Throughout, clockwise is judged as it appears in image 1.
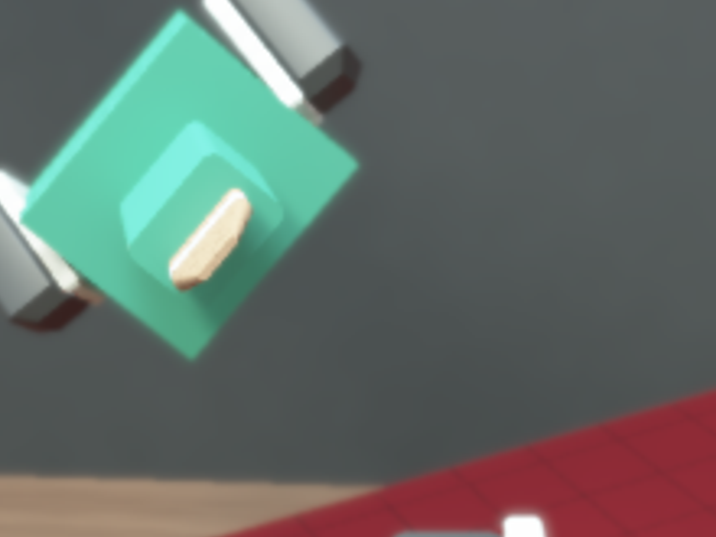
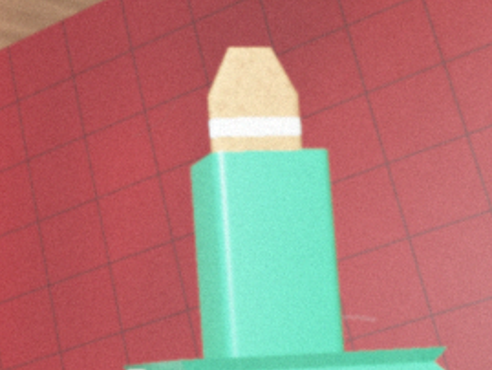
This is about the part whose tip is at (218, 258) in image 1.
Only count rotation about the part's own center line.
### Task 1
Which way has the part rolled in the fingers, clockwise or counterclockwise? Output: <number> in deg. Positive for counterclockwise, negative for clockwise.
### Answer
10
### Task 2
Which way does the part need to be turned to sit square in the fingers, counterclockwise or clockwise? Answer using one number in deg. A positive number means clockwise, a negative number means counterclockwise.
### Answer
10
